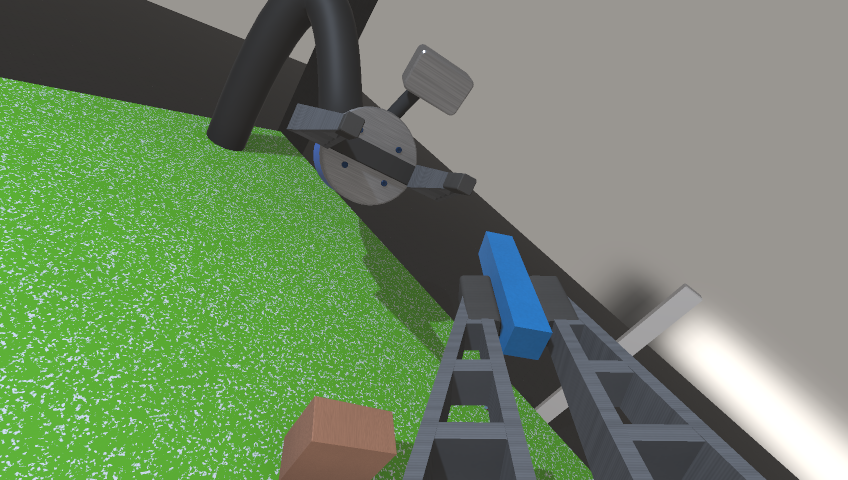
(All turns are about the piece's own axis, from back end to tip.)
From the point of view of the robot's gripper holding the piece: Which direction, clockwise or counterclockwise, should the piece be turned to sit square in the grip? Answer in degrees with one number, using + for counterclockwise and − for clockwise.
12.1
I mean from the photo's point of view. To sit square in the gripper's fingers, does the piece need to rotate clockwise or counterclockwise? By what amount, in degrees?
12.1° counterclockwise
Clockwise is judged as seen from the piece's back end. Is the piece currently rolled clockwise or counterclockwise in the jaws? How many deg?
12.1° clockwise
